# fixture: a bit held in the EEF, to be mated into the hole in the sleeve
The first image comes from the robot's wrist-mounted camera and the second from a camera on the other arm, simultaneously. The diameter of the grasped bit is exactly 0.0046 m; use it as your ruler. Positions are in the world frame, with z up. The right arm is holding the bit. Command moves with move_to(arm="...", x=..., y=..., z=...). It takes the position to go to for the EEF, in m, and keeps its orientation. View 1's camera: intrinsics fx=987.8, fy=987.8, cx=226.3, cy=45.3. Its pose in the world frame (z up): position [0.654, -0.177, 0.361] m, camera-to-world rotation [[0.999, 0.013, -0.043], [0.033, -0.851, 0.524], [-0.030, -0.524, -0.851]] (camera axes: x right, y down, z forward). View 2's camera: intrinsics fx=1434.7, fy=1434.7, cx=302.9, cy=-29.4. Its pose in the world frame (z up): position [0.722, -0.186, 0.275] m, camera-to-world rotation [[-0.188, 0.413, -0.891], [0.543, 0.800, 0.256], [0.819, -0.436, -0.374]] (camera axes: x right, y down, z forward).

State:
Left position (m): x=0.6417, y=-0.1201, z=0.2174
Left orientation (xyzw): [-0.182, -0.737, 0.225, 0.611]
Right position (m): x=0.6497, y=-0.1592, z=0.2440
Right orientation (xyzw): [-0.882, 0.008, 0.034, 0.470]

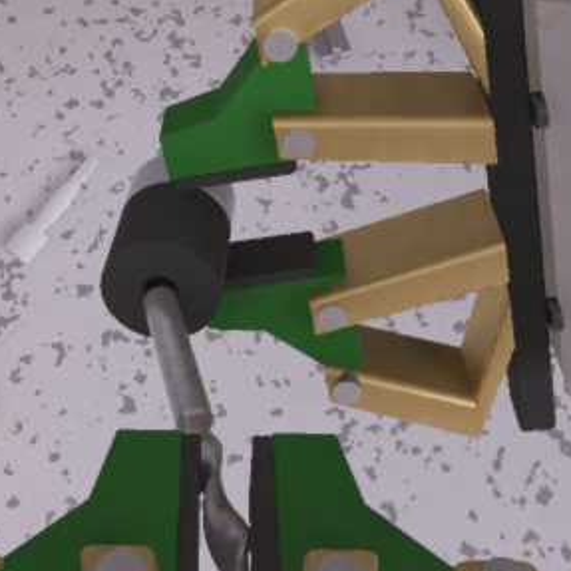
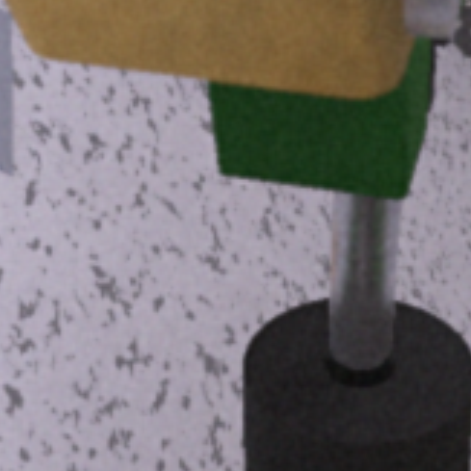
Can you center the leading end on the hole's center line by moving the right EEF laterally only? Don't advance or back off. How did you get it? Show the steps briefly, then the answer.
Now at x=0.6497, y=-0.1592, z=0.2440
Move by x=-0.0001, y=0.0000, z=0.0000
x: 0.6497 - 0.0001 = 0.6496
y: -0.1592 + 0.0000 = -0.1592
z: 0.2440 + 0.0000 = 0.2440
Final answer: move_to(arm="right", x=0.6496, y=-0.1592, z=0.2440)
